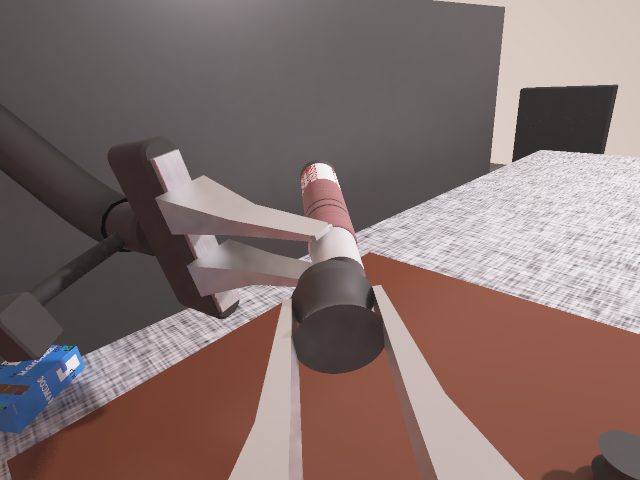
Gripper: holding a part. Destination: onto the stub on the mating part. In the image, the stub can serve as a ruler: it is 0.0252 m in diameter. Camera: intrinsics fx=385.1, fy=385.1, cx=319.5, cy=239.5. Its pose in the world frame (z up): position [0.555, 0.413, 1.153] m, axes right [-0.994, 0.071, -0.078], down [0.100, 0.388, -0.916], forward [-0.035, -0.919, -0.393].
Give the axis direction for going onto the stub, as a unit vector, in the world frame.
[0.00, -0.99, 0.13]
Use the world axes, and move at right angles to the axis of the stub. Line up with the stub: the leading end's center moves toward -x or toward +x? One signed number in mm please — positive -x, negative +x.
5
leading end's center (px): x=329, y=287
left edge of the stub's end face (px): x=313, y=283
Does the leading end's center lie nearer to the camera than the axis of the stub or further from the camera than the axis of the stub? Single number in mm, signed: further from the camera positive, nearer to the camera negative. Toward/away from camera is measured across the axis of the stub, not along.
-2
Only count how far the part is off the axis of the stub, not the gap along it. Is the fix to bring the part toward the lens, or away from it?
Away from the lens, 2 mm.
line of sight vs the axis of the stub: 36.8°
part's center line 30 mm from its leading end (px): x=338, y=334
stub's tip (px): x=339, y=278
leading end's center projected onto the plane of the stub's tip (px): x=328, y=276
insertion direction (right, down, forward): [-0.08, -0.50, 0.86]
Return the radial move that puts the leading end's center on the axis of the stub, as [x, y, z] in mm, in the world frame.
[-5.4, -0.2, -1.7]
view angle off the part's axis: 38.8°
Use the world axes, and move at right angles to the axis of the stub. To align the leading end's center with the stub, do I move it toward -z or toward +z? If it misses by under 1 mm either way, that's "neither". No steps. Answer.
-z
